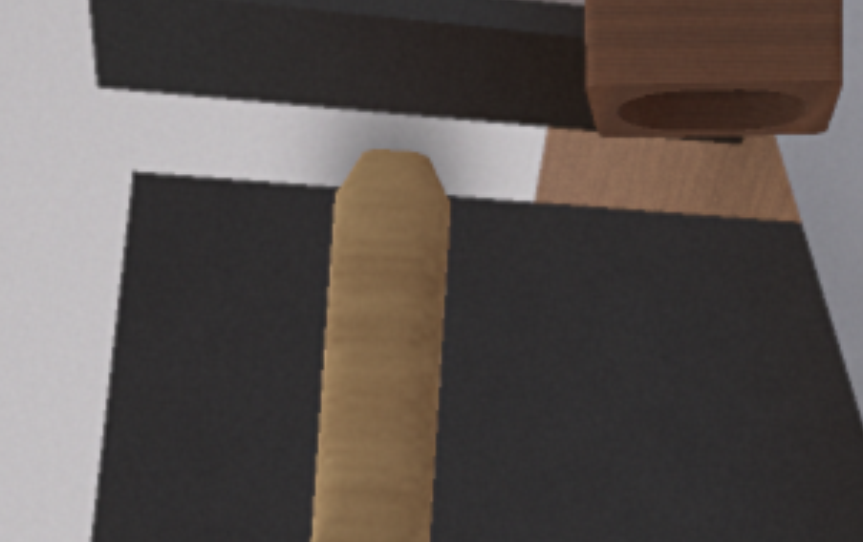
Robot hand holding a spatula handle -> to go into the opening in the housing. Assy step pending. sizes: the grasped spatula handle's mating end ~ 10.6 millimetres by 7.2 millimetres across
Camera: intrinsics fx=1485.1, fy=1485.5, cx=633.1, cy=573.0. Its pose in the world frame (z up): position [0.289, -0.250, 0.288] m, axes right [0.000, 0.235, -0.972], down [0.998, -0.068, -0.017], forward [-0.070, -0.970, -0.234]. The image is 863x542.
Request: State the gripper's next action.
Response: Tilt the spatula handle's tail end 3.8 deg right and 6.5 deg away from the camera, pivoting on its leading end. Shift the spatula handle 27.8 mm right and 15.3 mm towards the camera. Then push it straight in.
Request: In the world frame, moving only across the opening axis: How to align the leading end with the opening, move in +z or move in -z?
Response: -z
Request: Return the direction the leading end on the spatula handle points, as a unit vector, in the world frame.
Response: [-1.00, 0.01, -0.05]
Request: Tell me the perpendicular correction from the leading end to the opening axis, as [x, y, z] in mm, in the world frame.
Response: [1.4, 20.0, -24.6]
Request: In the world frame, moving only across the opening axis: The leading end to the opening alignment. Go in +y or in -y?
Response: +y
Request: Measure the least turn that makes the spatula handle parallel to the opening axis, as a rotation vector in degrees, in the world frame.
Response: [0, 5, -6]
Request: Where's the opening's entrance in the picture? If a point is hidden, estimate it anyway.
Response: [713, 111]
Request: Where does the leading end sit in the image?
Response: [396, 158]
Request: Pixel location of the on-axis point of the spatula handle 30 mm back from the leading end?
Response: [375, 479]
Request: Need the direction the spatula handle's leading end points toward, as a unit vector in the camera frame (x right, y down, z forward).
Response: [0.05, -1.00, 0.07]
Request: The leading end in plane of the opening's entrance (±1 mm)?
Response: Yes
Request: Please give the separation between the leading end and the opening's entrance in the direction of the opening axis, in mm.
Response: 0.5 mm
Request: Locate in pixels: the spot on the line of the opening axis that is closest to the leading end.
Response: [713, 117]
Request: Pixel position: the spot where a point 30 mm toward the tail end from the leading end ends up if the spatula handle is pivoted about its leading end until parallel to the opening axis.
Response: [400, 483]
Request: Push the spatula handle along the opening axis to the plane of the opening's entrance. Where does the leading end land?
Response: [396, 152]
